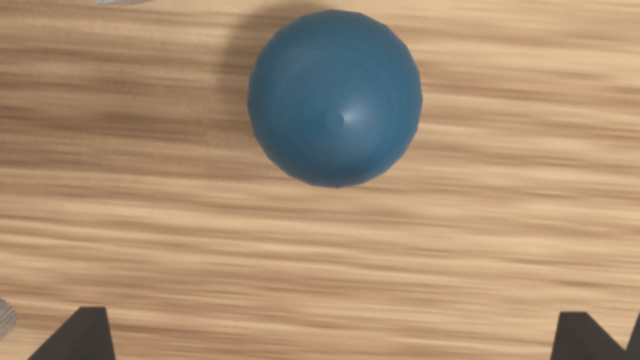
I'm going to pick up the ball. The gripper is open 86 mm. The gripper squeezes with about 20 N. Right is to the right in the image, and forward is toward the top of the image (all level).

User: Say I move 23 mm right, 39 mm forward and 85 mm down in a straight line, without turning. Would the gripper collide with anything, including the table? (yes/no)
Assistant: yes
